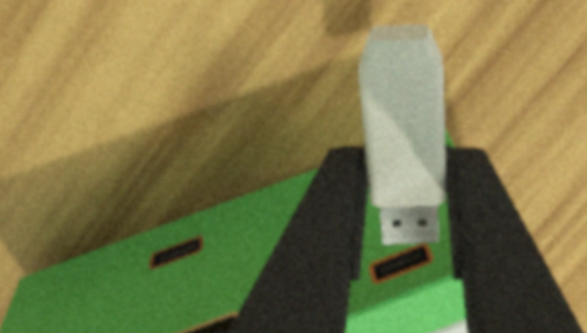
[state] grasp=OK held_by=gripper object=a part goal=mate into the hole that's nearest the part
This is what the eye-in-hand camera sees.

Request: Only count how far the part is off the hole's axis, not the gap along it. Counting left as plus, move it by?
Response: 4 mm
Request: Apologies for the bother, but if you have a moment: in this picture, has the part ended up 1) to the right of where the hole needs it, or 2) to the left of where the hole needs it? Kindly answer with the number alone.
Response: 1
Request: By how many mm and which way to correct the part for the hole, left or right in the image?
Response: 4 mm left
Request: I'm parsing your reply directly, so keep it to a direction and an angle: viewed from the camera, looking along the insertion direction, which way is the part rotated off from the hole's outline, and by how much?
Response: clockwise 13°
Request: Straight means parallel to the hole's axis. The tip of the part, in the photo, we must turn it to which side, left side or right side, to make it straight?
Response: right
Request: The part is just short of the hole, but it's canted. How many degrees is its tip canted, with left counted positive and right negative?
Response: +13°
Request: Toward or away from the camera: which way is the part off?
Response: Toward the camera
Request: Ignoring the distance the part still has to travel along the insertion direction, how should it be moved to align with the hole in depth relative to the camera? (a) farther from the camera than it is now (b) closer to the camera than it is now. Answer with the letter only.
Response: a
